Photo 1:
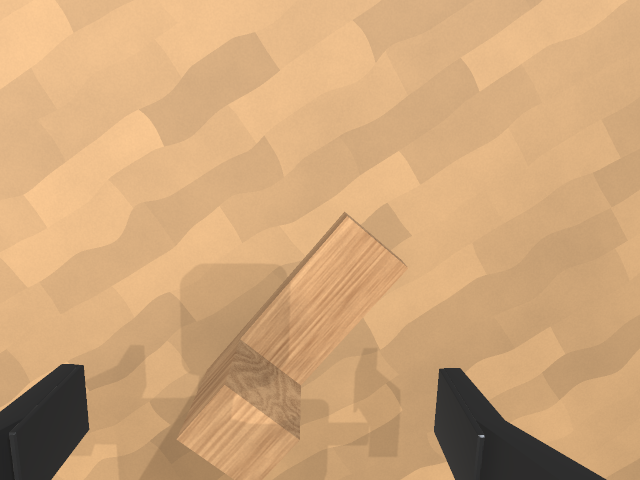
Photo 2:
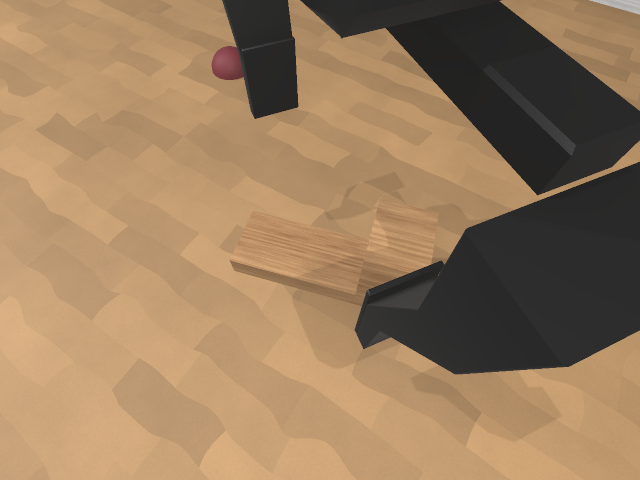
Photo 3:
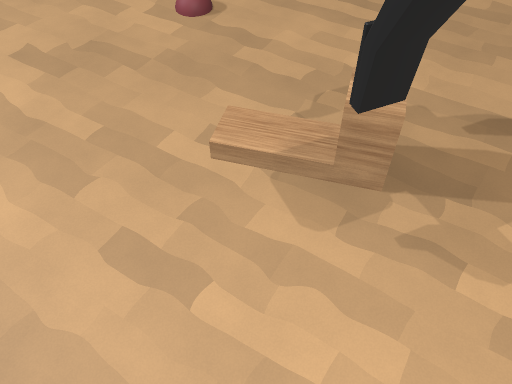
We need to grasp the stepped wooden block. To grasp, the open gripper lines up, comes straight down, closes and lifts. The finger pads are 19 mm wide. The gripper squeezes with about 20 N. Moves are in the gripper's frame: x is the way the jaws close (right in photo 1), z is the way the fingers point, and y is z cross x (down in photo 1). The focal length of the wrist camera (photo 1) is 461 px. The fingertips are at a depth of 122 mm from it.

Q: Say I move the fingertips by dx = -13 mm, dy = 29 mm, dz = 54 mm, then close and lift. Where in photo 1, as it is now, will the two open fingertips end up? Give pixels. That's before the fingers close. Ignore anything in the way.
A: [125, 389] and [361, 391]

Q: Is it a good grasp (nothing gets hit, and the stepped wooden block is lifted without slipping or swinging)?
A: Yes

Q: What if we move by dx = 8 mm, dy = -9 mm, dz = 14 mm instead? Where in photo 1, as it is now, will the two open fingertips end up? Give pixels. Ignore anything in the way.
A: [136, 341] and [452, 345]

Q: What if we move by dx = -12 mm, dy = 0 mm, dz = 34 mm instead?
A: [96, 342] and [372, 345]

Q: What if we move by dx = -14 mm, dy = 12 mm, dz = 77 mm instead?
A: [140, 325] and [353, 328]
